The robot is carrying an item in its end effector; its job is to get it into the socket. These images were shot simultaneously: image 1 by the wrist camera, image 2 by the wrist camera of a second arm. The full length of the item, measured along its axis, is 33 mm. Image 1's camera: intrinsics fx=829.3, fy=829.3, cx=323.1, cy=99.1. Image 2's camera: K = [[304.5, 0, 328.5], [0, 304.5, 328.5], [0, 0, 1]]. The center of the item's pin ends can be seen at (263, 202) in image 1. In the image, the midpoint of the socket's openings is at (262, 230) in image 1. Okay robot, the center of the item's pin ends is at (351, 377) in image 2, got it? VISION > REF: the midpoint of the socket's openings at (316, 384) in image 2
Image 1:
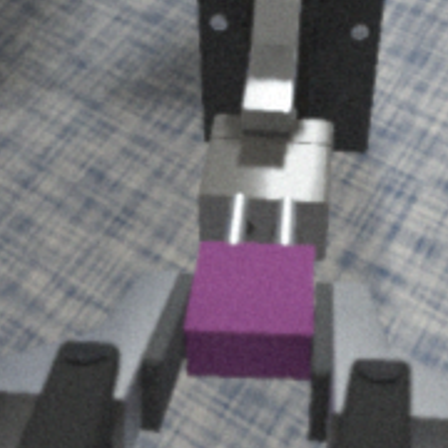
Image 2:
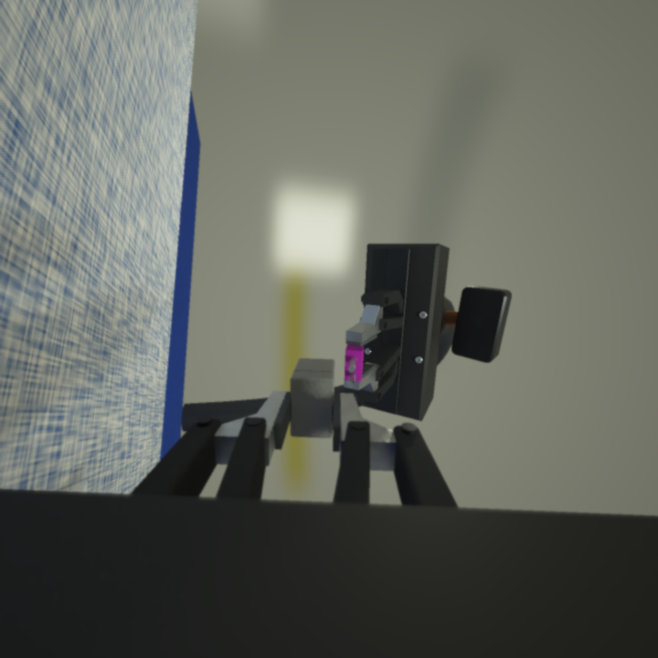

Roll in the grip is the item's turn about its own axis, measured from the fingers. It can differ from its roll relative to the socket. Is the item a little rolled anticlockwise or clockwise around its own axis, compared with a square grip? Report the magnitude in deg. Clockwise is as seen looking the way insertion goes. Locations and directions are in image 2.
0°
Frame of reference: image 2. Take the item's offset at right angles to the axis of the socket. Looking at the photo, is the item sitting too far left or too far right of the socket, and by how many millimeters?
Too far right, 16.0 mm
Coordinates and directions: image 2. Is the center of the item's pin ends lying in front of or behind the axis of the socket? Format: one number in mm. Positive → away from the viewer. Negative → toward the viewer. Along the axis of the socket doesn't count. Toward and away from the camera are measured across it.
-0.7
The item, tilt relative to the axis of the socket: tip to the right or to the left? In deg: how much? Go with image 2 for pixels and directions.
left, 7°
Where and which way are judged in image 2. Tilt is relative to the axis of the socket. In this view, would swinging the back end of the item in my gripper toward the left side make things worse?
No
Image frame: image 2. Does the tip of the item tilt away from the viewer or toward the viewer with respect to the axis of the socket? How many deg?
away, 2°
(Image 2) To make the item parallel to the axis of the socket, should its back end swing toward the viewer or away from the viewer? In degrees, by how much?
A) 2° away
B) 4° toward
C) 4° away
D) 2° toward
A
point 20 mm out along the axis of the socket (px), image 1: (251, 318)
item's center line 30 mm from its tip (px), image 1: (250, 340)
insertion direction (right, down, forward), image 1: [0.04, -0.62, 0.78]
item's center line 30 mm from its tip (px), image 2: (355, 356)
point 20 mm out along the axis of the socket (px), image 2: (318, 369)
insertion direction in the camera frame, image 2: [-0.03, 0.21, -0.98]
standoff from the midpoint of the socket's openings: 8.4 mm
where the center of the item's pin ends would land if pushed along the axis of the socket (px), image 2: (351, 384)
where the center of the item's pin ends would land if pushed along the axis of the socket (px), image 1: (267, 168)
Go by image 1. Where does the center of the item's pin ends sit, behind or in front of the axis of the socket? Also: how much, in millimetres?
in front, 16.0 mm
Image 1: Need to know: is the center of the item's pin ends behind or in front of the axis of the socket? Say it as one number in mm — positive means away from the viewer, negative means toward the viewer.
-16.0
